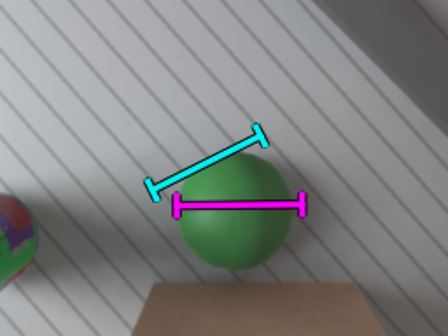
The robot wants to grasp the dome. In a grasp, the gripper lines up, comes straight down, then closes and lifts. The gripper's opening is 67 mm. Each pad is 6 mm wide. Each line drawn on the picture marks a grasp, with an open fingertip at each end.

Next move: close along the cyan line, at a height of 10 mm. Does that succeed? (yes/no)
no
